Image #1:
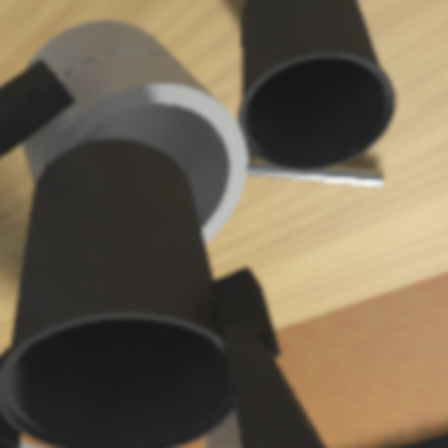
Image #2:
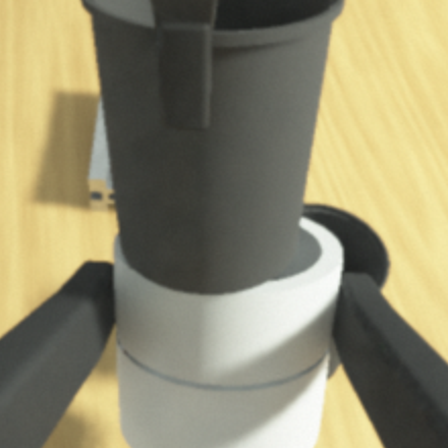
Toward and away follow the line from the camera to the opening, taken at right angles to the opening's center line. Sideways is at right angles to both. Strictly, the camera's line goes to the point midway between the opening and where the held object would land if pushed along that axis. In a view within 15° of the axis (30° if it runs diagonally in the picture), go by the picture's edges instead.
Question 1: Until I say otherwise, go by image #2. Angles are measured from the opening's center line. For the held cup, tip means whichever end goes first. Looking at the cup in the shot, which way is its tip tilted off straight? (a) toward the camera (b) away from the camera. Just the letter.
b
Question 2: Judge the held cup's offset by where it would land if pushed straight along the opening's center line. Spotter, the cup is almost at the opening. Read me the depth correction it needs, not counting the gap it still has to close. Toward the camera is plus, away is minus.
-10 mm
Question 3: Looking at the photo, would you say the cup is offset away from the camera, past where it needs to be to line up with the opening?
No
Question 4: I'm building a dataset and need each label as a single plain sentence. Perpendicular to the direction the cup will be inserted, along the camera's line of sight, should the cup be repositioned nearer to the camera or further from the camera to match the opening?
It should be repositioned further from the camera.
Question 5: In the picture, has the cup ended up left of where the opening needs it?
Yes
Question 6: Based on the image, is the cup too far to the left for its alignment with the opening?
Yes
